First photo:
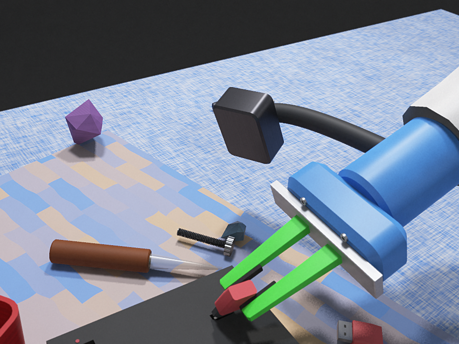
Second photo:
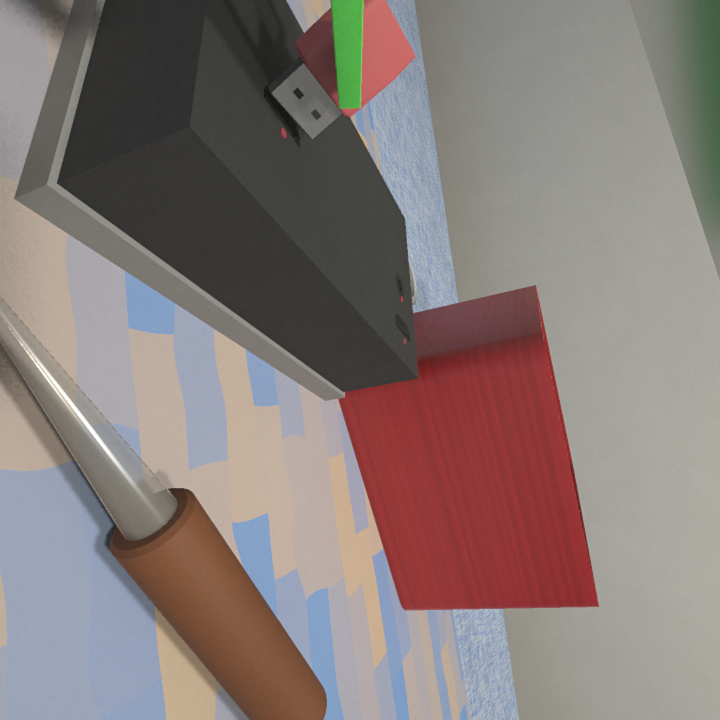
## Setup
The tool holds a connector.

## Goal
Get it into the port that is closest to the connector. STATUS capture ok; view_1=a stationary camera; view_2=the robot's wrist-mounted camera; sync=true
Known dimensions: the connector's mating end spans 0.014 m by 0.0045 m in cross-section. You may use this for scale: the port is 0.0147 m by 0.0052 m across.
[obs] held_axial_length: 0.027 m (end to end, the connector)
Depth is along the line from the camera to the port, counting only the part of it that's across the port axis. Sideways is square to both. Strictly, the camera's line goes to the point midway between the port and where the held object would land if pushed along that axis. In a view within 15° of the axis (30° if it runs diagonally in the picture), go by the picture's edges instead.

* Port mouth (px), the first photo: (222, 313)
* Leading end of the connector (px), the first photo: (223, 311)
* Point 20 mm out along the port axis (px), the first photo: (226, 289)
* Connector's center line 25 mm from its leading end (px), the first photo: (241, 291)
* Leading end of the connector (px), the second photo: (289, 112)
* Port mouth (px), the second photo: (283, 115)
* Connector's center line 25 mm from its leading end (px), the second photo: (383, 27)
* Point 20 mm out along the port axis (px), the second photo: (369, 80)
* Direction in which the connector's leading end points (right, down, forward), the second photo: [-0.79, 0.54, 0.29]
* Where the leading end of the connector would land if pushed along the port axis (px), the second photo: (283, 115)
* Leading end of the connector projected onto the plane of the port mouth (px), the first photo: (222, 313)

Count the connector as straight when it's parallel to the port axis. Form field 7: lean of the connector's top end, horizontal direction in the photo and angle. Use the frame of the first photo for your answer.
Right, 19°

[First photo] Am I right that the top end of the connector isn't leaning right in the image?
No

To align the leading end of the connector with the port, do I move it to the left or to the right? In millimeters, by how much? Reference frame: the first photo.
0 mm

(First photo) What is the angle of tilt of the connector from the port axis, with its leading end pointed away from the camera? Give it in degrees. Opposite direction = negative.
11
